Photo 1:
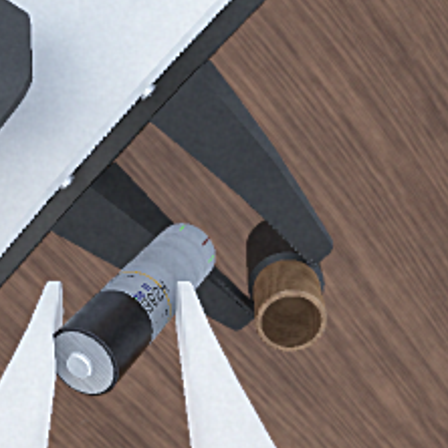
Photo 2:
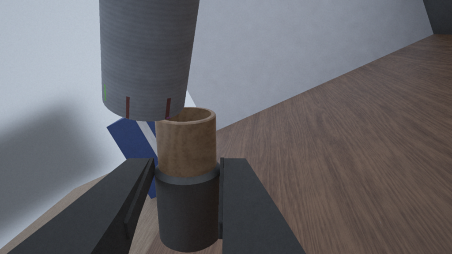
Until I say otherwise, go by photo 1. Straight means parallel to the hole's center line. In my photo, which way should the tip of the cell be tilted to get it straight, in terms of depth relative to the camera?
Toward the camera

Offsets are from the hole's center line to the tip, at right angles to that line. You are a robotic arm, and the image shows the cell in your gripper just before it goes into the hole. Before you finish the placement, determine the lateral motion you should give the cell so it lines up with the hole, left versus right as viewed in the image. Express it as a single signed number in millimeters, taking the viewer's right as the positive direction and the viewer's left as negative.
+25 mm

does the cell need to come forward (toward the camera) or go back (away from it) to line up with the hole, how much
back, 29 mm

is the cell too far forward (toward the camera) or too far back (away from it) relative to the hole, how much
too far forward, 29 mm

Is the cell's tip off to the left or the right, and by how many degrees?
The right, 19°

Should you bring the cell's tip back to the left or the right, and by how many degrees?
The left, 19°

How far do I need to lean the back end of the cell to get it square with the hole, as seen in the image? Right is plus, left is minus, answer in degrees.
19°
